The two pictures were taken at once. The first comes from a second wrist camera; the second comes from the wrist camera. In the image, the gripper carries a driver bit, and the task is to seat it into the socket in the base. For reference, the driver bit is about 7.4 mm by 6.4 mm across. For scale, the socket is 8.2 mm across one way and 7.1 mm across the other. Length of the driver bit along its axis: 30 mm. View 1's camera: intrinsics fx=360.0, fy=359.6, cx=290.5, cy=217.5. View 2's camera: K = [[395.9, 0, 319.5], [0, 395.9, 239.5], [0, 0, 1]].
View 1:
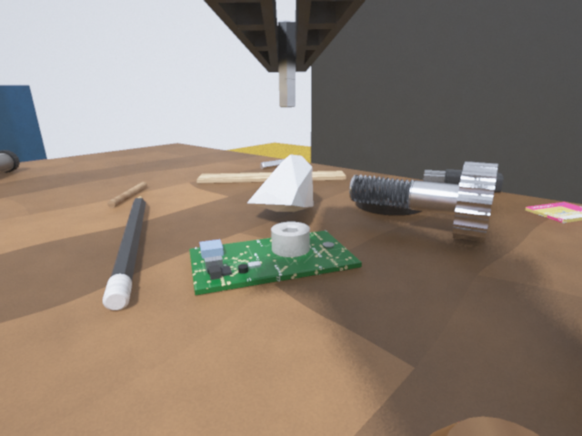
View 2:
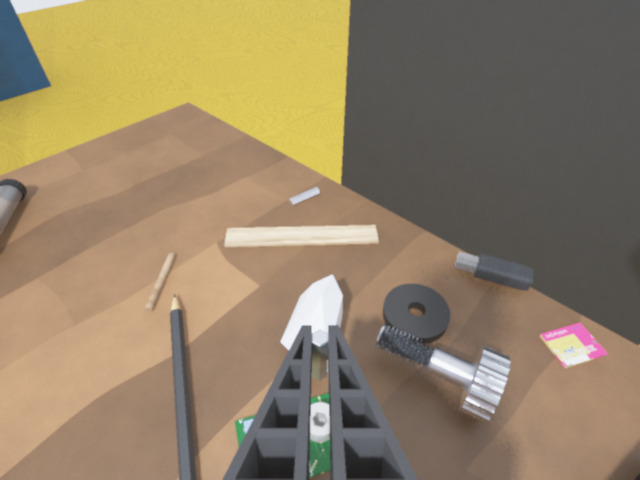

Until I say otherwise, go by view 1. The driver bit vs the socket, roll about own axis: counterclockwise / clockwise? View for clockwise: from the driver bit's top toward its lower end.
Clockwise
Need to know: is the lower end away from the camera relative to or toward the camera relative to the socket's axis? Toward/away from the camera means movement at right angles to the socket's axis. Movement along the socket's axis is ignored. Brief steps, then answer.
View 1: lower end at (287, 107), socket at (290, 228)
View 2: lower end at (319, 373), socket at (320, 418)
Let g be the gap along the axis, d the offset away from view 1's camera, and s the offset to the right in view 1
s ≈ -0.5 mm
In view 1 it looks 48.8 mm out along the axis: 0.93 g + 0.36 d = 48.8
In view 2 it looks 18.1 mm out along the axis: 0.36 g + 0.93 d + 0.01 s = 18.1
Solving: g = 52.9 mm, d = -1.0 mm
=> Toward
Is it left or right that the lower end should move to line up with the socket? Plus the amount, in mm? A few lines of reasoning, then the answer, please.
Lower end at (287, 107), socket at (290, 228)
Gap along the axis ≈ 52.7 mm
Pushed straight in, it lands at (289, 229)
Its miss has a component of 1.1 px left
Scale that way ≈ 2.22 px/mm
Offset = 1.1 / 2.22 = 0.5 mm
=> Right, 0.5 mm
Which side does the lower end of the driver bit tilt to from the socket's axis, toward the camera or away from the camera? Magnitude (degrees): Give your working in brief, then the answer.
Lower end at (287, 107)
30 mm back along its center line: (286, 22)
If it were straight, that would be at (285, 23)
The difference has a component of 0.3 px toward the camera
At about 0.47 px/mm, that's 0.3 / 0.47 = 0.6 mm
Its top leans asin(0.6 / 30) = 1° that way, so its lower end points away from the camera
=> Away, 1 degree
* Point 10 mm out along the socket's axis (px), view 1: (290, 207)
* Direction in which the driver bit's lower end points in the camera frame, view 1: [0.01, 0.93, 0.35]
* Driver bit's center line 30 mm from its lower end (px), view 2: (320, 337)
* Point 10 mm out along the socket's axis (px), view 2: (320, 410)
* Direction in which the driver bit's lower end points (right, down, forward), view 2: [-0.01, 0.70, 0.72]
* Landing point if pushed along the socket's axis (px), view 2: (319, 420)
